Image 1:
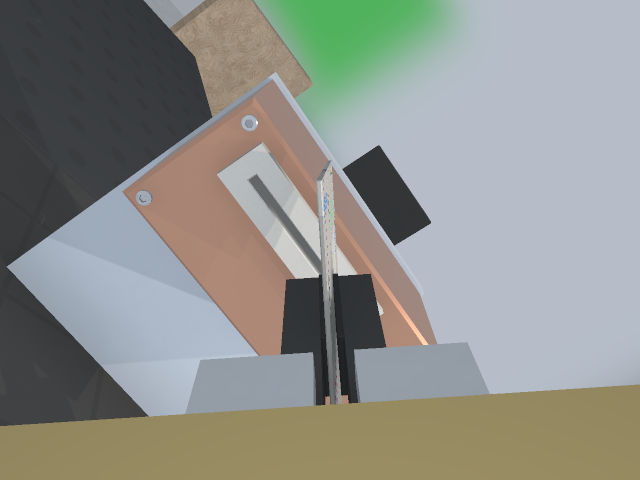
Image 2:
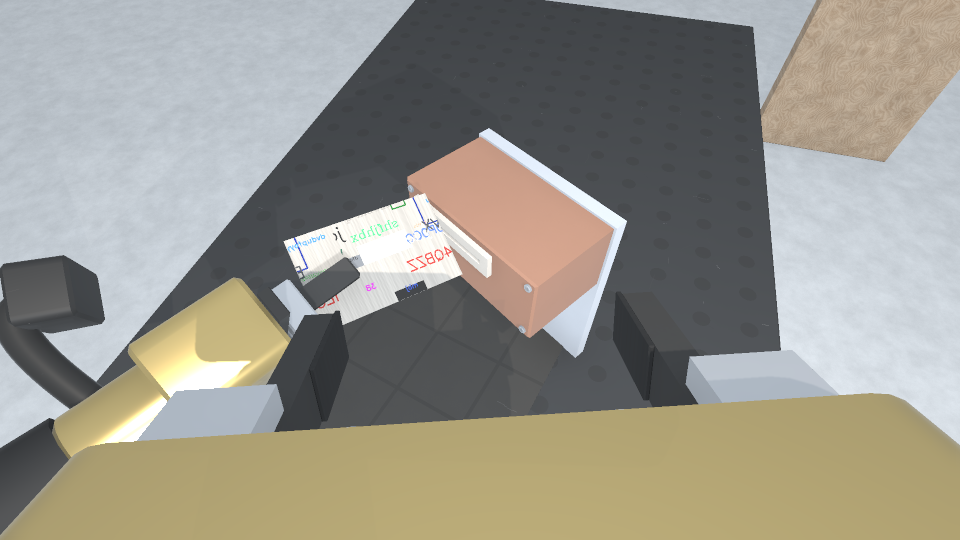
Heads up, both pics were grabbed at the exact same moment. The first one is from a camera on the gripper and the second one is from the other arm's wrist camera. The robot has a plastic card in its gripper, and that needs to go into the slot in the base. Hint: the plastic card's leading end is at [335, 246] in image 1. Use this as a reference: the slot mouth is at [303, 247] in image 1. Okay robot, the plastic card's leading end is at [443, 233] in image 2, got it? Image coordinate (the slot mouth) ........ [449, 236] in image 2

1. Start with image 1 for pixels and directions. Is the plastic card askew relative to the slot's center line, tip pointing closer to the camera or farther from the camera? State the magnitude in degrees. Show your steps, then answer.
If it were straight, the plastic card would be seen about 21° from end-on
It's seen about 11° from end-on
Its rear end leans 21 - 11 = 10° closer to the camera, so its tip points farther from the camera
Answer: Farther, 10 degrees
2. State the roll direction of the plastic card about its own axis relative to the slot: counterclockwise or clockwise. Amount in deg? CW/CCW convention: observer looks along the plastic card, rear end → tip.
Clockwise, 30 degrees
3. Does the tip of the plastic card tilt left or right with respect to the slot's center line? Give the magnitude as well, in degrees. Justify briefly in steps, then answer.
Tip at [335, 246]
50 mm back along its center line: [332, 288]
If it were straight, that would be at [338, 326]
The difference has a component of 7.1 px left
At about 4.39 px/mm, that's 7.1 / 4.39 = 1.6 mm
Its rear end leans asin(1.6 / 50) = 2° that way, so its tip points right
Answer: Right, 2 degrees
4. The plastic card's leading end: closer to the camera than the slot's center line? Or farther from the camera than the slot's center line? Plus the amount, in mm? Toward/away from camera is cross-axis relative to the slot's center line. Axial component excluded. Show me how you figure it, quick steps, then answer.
Image 1: tip at [335, 246], slot at [303, 247]
Image 2: tip at [443, 233], slot at [449, 236]
Let g be the gap along the axis, d the offset away from image 1's camera, and s the offset to the right in image 1
s ≈ 10.0 mm
In image 1 it looks -1.1 mm out along the axis: 0.37 g + 0.93 d - 0.07 s = -1.1
In image 2 it looks 2.0 mm out along the axis: 0.91 g - 0.41 s = 2.0
Solving: g = 6.7 mm, d = -3.1 mm
Answer: Closer, 3.1 mm
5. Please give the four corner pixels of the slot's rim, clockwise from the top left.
[248, 180], [256, 174], [355, 308], [347, 313]
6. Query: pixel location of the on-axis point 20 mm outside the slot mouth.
[301, 272]
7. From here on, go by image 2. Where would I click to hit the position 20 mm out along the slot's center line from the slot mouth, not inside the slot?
[423, 252]
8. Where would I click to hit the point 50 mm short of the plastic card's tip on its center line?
[366, 263]
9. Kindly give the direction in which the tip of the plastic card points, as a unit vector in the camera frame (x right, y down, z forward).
[0.85, -0.36, 0.38]
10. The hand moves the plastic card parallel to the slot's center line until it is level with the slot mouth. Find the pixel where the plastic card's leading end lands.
[452, 228]
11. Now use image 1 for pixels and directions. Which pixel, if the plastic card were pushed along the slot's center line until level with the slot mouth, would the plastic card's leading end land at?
[334, 239]
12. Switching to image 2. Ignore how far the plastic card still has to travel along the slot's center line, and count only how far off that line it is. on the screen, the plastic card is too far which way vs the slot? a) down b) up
b
